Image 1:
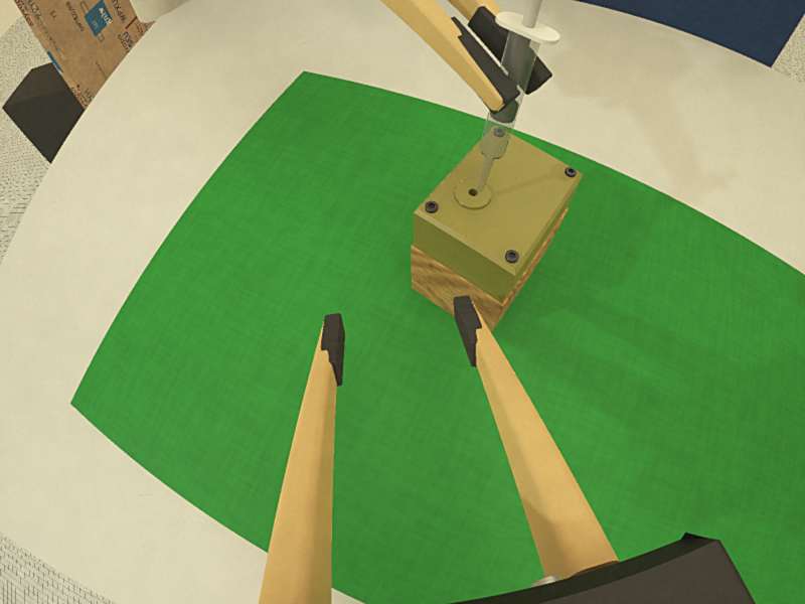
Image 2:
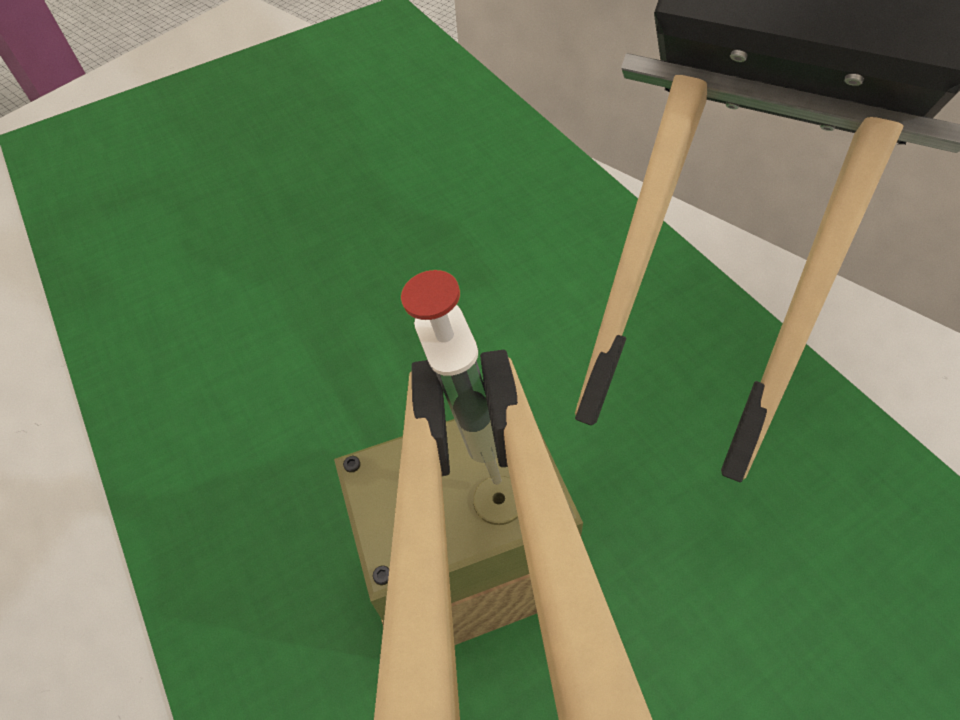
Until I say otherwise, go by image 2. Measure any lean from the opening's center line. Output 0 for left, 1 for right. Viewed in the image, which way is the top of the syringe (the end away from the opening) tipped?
0
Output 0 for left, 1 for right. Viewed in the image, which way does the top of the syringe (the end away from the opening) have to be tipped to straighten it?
1
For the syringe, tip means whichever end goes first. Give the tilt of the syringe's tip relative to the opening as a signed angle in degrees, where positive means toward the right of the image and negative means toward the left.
+7°
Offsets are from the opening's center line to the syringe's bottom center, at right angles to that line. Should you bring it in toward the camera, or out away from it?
In toward the camera
